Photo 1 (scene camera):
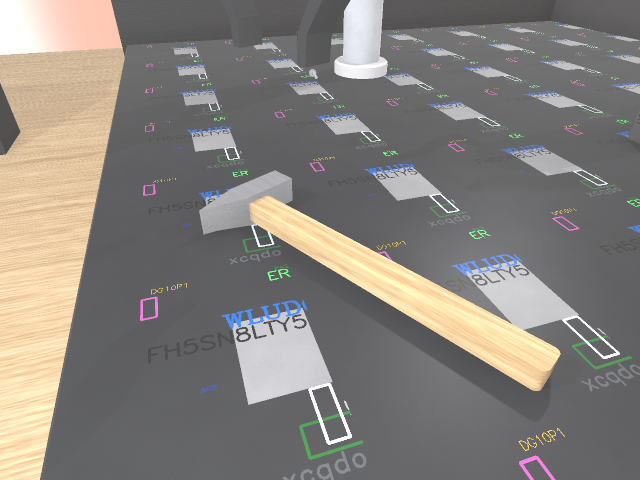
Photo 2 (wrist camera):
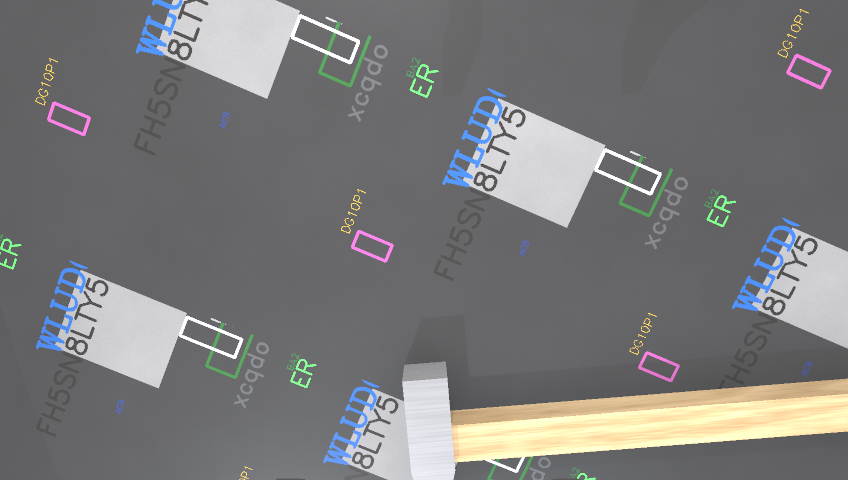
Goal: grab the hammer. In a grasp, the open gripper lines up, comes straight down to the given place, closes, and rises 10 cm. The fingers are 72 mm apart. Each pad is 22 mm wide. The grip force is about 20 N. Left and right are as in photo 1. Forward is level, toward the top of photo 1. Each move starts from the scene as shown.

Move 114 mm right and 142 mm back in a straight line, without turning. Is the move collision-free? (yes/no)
yes

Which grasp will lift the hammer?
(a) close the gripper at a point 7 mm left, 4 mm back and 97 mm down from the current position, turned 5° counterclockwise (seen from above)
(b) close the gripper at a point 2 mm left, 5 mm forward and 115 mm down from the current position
(b)

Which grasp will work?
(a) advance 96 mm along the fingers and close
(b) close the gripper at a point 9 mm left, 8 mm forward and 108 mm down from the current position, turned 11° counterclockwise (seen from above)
(b)

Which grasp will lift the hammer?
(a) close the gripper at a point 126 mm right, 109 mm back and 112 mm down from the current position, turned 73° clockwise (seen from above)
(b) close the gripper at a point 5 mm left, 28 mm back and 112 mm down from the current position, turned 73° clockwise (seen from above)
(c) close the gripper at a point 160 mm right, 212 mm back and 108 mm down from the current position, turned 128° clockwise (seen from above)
(b)

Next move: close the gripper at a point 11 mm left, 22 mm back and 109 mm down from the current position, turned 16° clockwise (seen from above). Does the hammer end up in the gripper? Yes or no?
No

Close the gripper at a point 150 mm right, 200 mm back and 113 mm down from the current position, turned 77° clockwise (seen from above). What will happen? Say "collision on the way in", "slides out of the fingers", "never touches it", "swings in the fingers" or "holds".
swings in the fingers

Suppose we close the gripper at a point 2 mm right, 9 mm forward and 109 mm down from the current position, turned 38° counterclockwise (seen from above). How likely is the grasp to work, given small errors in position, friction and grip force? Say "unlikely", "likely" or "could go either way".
unlikely
